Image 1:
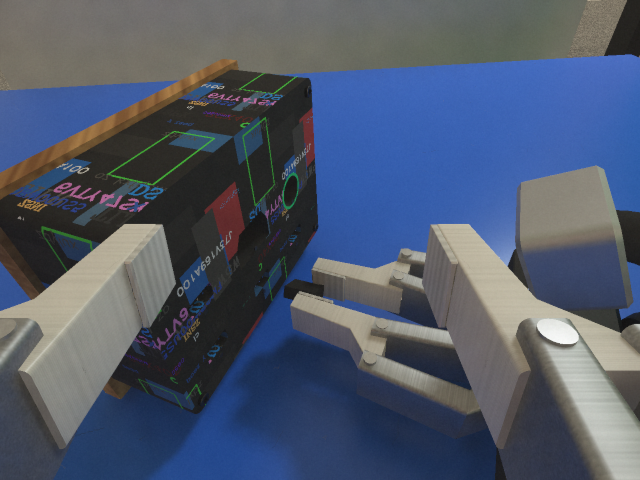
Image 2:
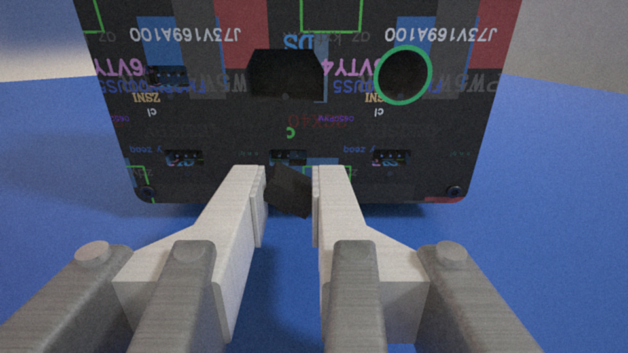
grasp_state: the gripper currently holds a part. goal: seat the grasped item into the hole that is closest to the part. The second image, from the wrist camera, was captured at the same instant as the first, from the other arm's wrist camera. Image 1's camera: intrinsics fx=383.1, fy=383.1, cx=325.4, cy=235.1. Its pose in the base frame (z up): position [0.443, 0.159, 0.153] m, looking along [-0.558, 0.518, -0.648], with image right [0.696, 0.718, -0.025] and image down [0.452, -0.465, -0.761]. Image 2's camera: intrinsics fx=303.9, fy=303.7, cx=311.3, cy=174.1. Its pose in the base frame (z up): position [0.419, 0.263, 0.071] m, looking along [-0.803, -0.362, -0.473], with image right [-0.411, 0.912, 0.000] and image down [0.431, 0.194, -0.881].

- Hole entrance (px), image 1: (262, 282)
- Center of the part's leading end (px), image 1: (289, 287)
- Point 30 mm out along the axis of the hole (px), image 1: (324, 300)
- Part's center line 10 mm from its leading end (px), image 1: (310, 293)
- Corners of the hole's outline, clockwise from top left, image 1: (267, 268), (269, 277), (255, 297), (253, 287)
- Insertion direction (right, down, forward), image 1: [-0.93, -0.22, 0.30]
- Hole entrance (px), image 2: (287, 157)
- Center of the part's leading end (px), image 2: (289, 176)
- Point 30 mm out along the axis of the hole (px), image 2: (279, 208)
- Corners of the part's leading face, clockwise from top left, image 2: (276, 160), (311, 177), (302, 191), (267, 174)
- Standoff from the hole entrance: 12.7 mm
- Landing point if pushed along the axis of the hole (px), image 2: (292, 158)
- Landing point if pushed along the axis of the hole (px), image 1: (263, 280)
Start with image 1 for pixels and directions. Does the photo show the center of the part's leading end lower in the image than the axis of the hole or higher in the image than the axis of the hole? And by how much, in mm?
1.1 mm higher
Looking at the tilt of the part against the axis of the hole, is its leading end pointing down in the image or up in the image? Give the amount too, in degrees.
2 degrees down
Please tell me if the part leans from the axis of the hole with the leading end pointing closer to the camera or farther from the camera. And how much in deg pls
1 degree closer
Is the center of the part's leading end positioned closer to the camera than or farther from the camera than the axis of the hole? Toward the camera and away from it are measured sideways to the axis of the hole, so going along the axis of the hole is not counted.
Farther
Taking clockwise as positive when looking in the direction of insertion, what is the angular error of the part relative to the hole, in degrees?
30°
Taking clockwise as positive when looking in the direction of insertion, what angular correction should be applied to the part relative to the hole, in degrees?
-30°
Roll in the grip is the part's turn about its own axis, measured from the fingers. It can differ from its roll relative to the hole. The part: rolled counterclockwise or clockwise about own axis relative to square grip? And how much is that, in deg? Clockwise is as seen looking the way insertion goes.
30 degrees clockwise
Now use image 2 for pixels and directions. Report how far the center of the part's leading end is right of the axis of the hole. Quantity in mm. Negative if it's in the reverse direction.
1.5
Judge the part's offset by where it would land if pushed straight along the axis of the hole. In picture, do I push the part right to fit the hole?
No
